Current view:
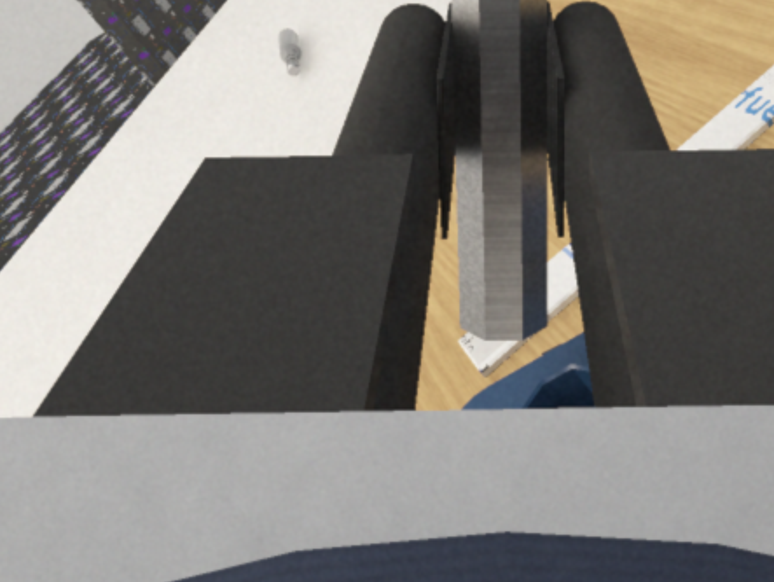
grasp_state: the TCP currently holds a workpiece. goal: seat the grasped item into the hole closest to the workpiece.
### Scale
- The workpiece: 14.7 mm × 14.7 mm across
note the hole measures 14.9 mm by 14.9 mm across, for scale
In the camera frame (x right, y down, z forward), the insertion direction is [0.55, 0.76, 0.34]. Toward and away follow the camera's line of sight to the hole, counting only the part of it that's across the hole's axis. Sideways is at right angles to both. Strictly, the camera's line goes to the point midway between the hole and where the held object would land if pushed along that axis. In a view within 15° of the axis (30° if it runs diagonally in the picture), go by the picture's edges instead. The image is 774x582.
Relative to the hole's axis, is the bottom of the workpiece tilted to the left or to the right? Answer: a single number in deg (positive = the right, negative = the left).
-33.4

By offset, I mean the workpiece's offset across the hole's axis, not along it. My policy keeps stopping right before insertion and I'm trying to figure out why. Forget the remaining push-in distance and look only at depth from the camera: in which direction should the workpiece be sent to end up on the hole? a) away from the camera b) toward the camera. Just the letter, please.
b

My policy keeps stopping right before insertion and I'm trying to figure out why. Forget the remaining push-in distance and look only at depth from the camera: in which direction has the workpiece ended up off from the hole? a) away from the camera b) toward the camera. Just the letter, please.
a

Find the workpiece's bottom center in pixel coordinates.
[503, 318]

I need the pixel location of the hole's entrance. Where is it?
[559, 403]

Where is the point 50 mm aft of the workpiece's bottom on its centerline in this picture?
[499, 34]

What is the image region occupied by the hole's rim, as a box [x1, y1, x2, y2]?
[522, 367, 598, 442]

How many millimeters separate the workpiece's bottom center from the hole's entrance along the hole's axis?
15.4 mm

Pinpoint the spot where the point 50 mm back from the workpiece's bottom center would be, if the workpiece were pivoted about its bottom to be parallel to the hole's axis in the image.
[325, 99]

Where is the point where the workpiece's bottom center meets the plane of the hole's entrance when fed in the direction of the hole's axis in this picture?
[552, 378]
